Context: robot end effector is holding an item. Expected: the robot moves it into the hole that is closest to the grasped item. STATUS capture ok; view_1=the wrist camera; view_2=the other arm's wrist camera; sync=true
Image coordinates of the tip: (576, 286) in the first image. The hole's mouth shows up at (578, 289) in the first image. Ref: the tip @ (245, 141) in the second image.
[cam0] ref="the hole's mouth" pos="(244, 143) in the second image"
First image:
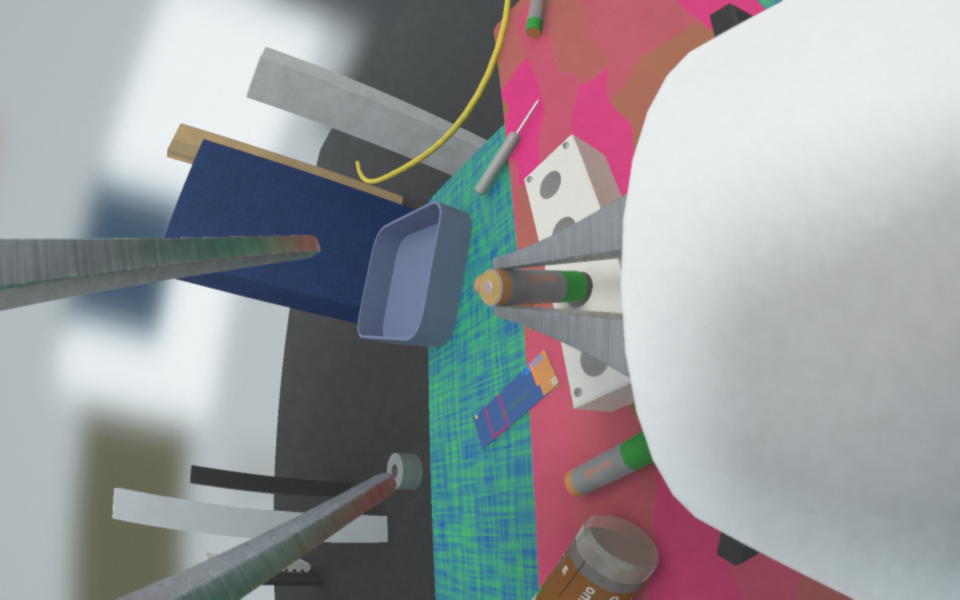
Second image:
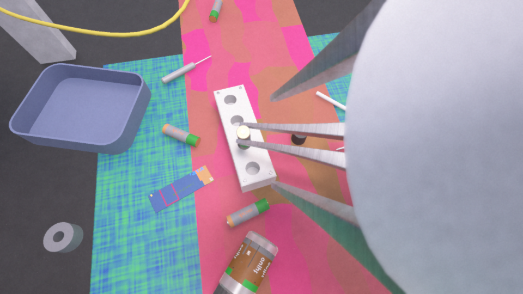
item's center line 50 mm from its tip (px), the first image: (489, 287)
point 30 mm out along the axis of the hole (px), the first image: (530, 272)
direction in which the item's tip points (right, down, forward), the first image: [0.80, -0.03, 0.59]
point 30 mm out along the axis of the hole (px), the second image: (243, 131)
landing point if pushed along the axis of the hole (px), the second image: (245, 142)
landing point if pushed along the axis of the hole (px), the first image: (580, 287)

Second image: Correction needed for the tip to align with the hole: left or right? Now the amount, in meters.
left, 0.0008 m

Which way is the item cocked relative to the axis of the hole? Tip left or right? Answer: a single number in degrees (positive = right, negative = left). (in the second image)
1

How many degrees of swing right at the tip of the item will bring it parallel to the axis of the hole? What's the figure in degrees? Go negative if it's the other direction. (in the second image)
-1

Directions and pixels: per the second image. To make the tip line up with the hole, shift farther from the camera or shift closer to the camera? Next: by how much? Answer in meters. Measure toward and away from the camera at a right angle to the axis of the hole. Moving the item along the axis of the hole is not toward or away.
closer, 0.0006 m

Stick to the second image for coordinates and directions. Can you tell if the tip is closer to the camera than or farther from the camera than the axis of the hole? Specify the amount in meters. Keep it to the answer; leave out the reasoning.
farther, 0.0006 m

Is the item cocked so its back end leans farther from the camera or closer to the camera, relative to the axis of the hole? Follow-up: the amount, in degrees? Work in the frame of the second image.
closer, 15 degrees
